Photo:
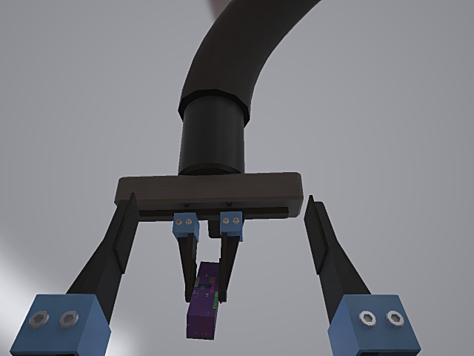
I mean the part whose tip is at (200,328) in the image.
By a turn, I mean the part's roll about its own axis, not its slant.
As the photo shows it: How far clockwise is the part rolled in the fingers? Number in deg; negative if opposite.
5
